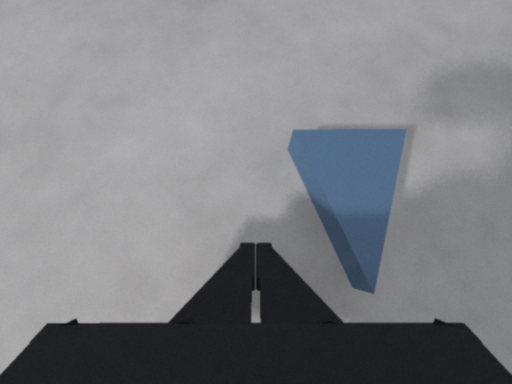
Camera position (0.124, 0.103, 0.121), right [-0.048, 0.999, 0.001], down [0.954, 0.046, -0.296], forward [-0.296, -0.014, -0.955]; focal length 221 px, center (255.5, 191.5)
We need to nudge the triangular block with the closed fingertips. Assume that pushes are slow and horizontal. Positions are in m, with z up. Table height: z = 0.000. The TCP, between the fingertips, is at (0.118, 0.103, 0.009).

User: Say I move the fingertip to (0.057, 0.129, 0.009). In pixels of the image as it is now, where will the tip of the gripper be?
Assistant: (307, 139)

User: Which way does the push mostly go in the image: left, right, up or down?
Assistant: up

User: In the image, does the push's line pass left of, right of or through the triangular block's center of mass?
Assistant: Left of it

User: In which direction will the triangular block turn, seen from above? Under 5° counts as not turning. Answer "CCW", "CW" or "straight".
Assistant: CW
